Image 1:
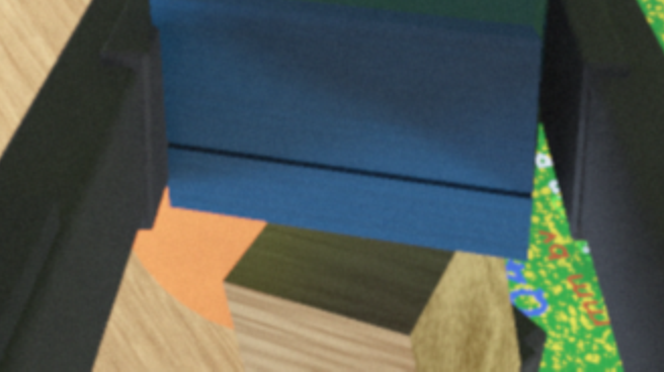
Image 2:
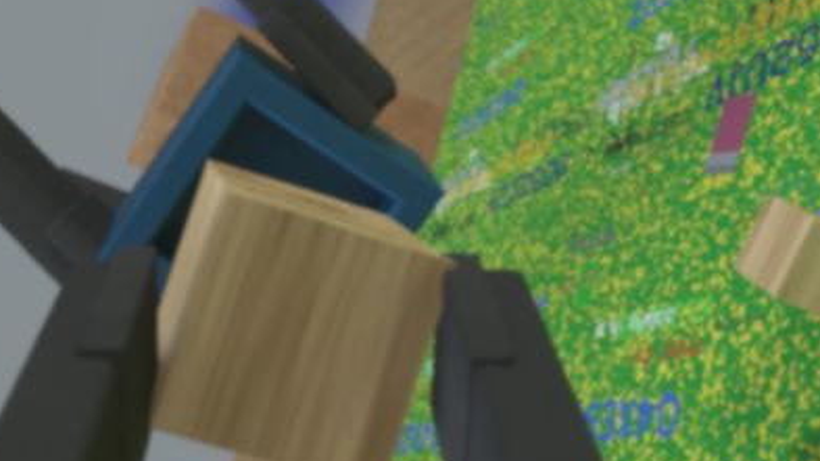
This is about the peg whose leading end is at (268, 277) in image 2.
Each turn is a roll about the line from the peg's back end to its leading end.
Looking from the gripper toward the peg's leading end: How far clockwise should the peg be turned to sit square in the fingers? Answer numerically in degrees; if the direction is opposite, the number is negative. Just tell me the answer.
-17

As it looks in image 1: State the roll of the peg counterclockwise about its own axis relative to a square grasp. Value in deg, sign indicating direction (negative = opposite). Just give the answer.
17

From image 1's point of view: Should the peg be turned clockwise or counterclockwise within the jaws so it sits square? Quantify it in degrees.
Clockwise, 17 degrees

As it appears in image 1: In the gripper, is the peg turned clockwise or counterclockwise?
Counterclockwise
